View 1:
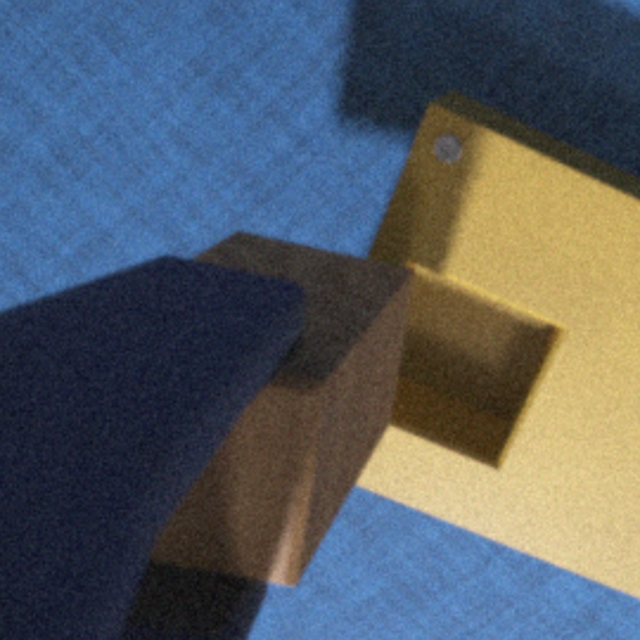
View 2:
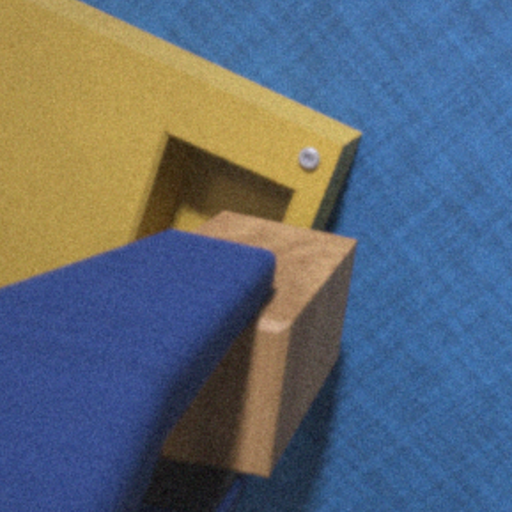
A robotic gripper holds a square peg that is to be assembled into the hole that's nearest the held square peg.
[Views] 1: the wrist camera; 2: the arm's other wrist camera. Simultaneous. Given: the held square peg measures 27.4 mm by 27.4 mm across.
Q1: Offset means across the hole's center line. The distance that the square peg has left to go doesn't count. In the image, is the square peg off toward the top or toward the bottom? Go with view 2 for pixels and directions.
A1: Bottom

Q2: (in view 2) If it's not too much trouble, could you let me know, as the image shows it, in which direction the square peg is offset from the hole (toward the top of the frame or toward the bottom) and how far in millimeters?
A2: Toward the bottom of the frame, 11.0 mm

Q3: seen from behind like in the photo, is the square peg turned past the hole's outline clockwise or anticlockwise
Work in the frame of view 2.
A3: anticlockwise

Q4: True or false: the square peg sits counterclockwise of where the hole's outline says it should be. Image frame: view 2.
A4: True.

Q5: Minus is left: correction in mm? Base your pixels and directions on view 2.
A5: -18.7 mm

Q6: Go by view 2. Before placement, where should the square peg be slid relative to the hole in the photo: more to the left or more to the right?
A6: It should be slid more to the left.

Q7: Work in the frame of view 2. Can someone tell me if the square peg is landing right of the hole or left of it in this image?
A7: It's landing right of it.
